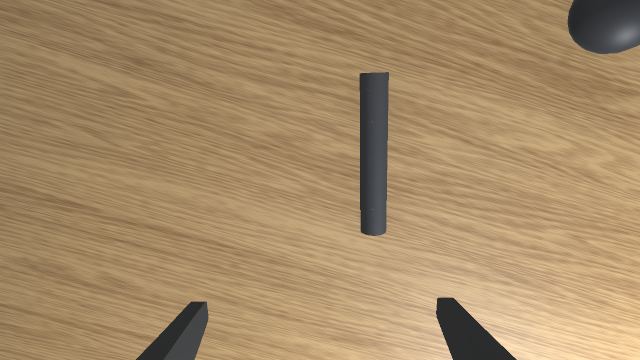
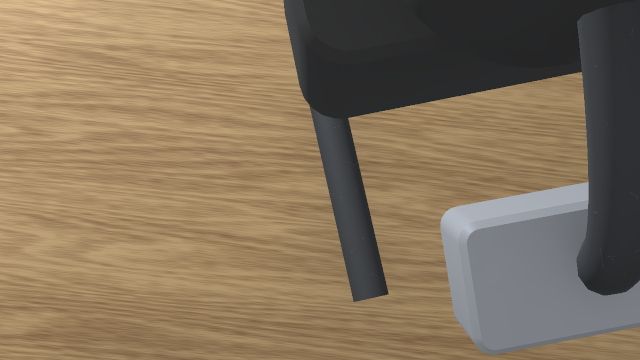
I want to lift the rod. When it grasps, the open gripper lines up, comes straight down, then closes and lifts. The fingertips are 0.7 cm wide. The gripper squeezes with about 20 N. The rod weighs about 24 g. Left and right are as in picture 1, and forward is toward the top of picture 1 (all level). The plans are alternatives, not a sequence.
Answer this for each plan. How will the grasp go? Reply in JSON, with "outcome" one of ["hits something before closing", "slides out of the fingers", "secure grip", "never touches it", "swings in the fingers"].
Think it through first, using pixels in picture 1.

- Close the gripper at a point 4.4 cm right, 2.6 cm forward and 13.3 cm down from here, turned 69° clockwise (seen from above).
Open fingertips: [366, 99] and [403, 201]
Their height above the table: 0.5 cm
Way in: a finger hits the rod at [373, 98].
Answer: {"outcome": "hits something before closing"}

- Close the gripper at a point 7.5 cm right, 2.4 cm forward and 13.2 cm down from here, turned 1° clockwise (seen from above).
Open fingertips: [375, 155] and [487, 156]
Their height above the table: 0.6 cm
Way in: a finger hits the rod at [375, 163].
Answer: {"outcome": "hits something before closing"}

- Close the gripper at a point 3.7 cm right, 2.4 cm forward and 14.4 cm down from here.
Open fingertips: [319, 153] and [426, 151]
Their height above the table: -0.6 cm
Way in: a finger hits the table at [434, 148].
Answer: {"outcome": "hits something before closing"}
